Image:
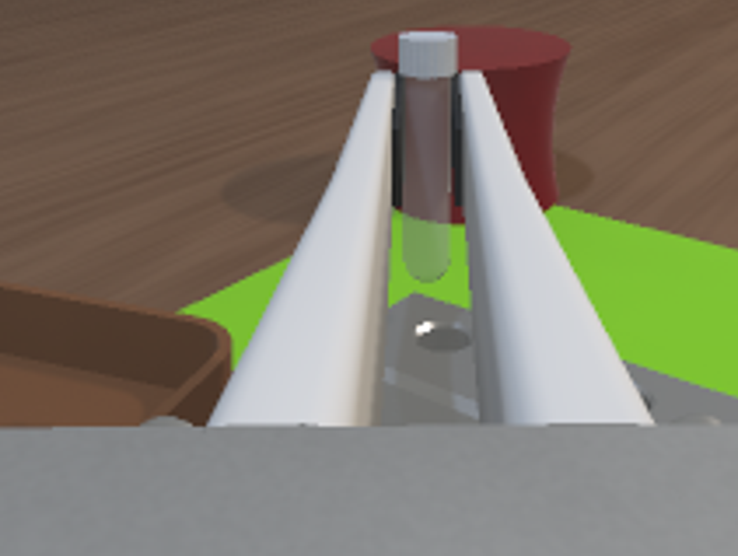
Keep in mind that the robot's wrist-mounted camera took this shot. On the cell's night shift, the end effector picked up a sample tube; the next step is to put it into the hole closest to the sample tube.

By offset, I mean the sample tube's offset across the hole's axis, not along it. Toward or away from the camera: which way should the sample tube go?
Toward the camera
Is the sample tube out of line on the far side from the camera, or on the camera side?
On the far side from the camera, 5.5 mm.
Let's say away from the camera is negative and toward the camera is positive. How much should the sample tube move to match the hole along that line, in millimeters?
+5.5 mm
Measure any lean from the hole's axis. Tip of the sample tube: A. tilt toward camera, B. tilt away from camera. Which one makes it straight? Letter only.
B
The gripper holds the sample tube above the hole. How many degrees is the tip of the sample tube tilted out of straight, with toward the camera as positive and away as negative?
+3°
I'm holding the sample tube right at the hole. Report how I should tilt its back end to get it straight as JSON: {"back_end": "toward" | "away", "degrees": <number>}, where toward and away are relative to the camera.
{"back_end": "toward", "degrees": 3}
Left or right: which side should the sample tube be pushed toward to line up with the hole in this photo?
right
